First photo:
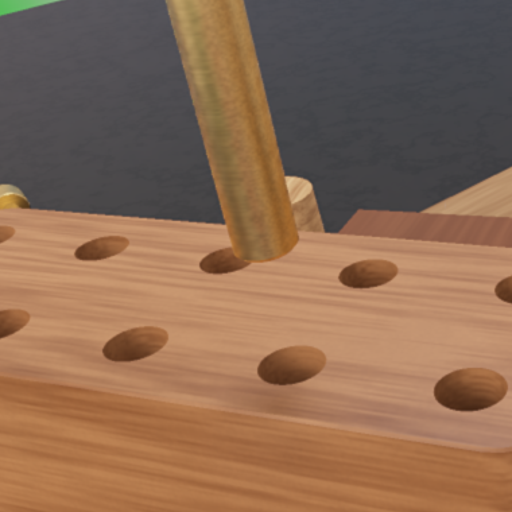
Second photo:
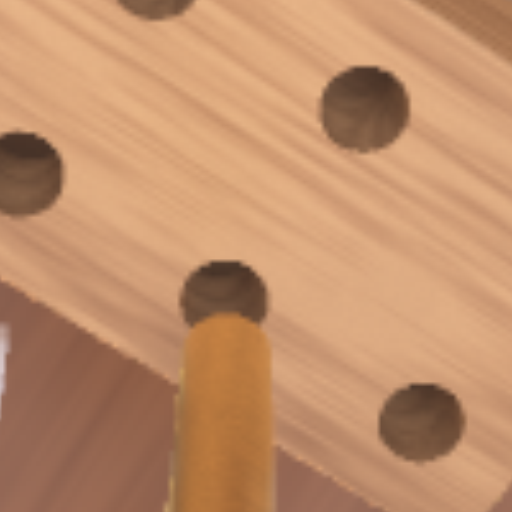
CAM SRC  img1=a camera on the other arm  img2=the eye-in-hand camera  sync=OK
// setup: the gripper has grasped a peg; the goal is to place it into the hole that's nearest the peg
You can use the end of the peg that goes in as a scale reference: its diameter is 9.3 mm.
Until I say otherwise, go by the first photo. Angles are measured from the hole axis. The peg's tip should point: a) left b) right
a

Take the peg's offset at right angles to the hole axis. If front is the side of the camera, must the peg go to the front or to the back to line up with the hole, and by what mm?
To the front, 2.7 mm.
